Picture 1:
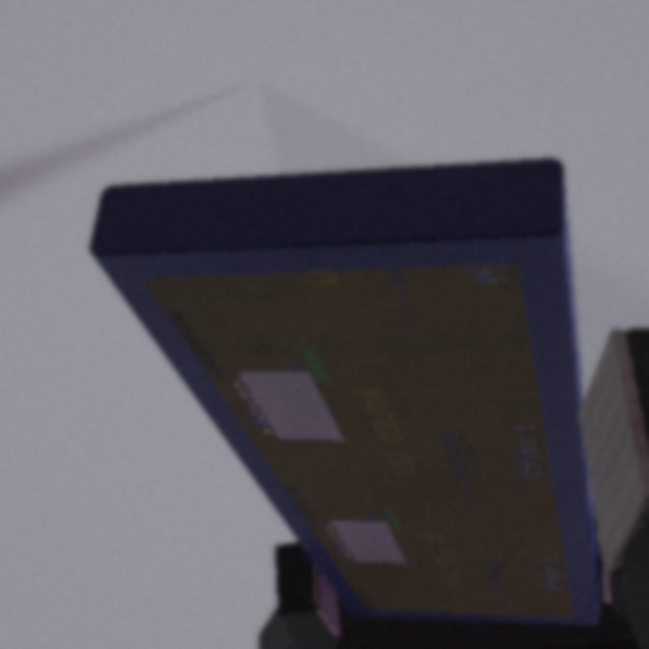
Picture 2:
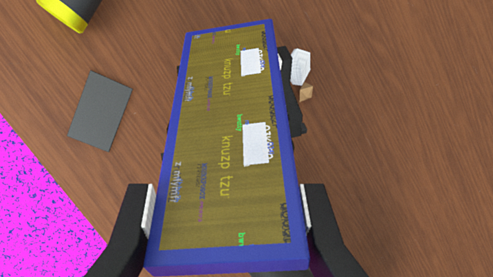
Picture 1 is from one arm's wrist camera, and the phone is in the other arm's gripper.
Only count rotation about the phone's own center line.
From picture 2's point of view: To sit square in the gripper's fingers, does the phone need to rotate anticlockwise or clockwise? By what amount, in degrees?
10 degrees clockwise

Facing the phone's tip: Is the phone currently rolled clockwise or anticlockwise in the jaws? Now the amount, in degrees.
10 degrees clockwise
